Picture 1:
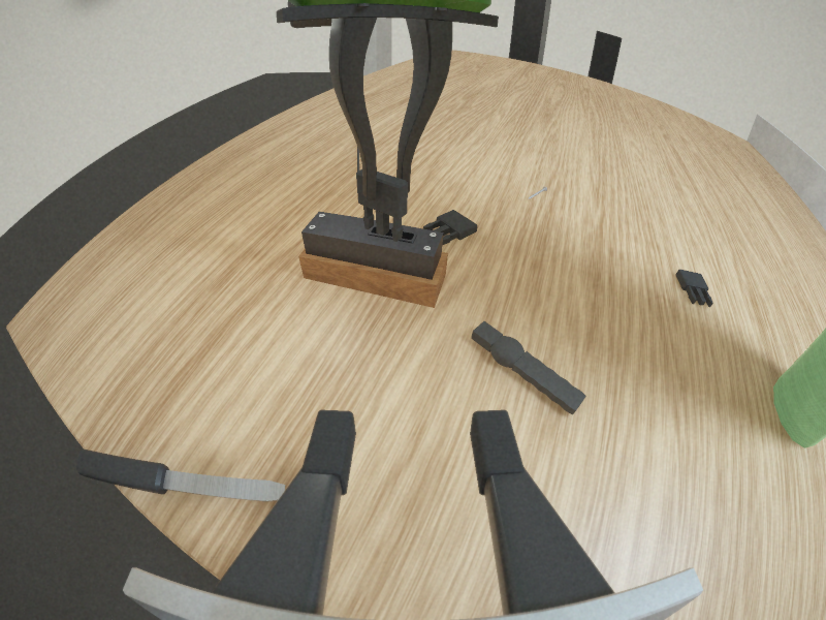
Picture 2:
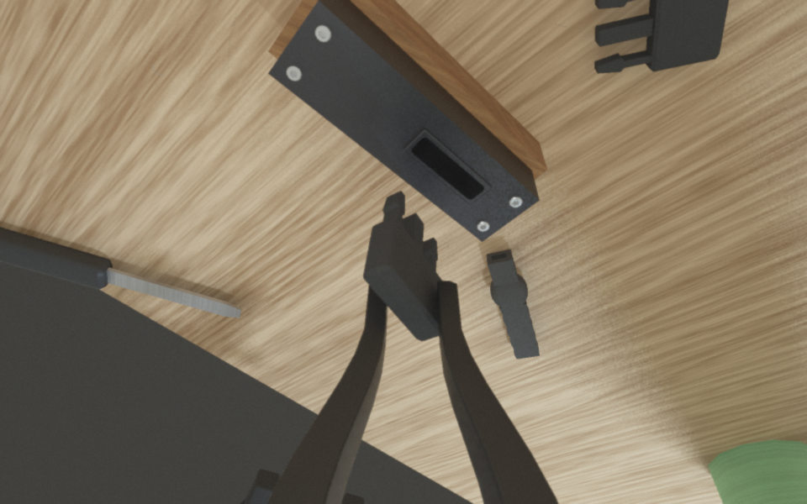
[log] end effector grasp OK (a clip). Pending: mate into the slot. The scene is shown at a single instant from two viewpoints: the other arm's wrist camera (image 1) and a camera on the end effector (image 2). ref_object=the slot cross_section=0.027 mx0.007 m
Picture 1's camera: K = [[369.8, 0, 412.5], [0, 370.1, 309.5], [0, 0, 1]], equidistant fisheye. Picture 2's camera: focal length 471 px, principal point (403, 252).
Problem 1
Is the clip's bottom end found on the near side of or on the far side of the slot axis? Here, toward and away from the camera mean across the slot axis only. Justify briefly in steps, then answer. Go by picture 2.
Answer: Picture 2: leading end at (412, 220), slot at (448, 170)
Picture 1: leading end at (383, 232), slot at (392, 233)
Let g be the gap along the axis, d the offset away from picture 2's camera, and s the offset to the right in picture 2
s ≈ -10.5 mm
In picture 2 it looks 15.4 mm out along the axis: 0.52 g + 0.85 d + 0.06 s = 15.4
In picture 1 it looks 0.3 mm out along the axis: 0.81 g - 0.55 d + 0.22 s = 0.3
Solving: g = 11.3 mm, d = 11.9 mm
=> far side
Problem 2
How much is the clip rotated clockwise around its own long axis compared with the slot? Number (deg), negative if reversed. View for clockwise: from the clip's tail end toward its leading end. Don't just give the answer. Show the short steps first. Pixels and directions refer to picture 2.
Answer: Across its leading end, its midline runs from (405, 223) to (420, 217)
Matched to the slot, that would run from (406, 225) to (418, 215)
So it's rolled about 18° clockwise
=> +18
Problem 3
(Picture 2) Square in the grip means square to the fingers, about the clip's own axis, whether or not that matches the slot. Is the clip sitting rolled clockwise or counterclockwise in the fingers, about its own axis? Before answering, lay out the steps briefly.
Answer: Across its leading end, its midline runs from (405, 223) to (420, 217)
Square in the fingers, that would run from (404, 220) to (421, 221)
So it's rolled about 31° counterclockwise
=> counterclockwise
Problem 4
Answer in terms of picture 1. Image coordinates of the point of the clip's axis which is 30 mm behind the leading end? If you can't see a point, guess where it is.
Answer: (381, 187)
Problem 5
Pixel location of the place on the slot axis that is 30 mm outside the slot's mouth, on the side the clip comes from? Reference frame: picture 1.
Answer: (391, 191)
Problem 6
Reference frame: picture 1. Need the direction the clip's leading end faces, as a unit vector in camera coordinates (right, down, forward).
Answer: [-0.02, 0.67, 0.74]
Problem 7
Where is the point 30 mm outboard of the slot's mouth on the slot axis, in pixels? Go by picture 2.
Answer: (449, 230)
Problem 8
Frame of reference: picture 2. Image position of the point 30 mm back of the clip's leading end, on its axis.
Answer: (406, 289)
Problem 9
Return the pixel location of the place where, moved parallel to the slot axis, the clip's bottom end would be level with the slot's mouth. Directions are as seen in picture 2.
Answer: (414, 199)
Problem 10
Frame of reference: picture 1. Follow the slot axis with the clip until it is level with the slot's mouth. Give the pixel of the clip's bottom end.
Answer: (383, 248)
